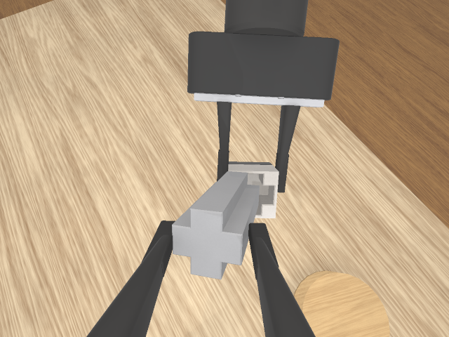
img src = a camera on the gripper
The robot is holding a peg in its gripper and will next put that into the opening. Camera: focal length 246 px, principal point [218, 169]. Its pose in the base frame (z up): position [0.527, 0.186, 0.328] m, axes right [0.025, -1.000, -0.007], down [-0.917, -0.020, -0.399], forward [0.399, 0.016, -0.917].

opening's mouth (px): [252, 195]
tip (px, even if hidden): [237, 193]
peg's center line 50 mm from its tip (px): [222, 216]
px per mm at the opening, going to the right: 1.2
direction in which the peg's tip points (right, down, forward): [0.25, -0.21, 0.95]
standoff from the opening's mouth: 5.7 mm
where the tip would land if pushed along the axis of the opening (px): [236, 190]
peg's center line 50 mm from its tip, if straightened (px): [241, 218]

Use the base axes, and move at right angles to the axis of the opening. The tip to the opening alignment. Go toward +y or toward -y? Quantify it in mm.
-y, 13.4 mm

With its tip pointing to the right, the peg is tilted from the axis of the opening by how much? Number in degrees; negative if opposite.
+13

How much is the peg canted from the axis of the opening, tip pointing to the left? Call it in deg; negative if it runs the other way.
-13

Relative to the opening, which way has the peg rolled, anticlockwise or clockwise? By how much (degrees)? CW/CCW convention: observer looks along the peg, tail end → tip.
0 deg

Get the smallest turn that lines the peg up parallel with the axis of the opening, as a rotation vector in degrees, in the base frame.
[11, 0, 8]

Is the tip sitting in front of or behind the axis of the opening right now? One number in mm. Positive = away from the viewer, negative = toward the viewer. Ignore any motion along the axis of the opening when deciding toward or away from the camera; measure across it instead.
-7.0

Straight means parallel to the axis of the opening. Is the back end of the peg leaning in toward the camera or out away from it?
toward

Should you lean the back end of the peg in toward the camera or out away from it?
away

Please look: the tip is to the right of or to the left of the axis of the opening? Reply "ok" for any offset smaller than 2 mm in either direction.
left

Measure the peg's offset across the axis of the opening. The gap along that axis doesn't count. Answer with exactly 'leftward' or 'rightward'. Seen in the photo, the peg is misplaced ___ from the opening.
leftward

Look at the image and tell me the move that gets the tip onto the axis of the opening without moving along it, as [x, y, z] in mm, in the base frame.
[-2.7, -13.4, -2.0]
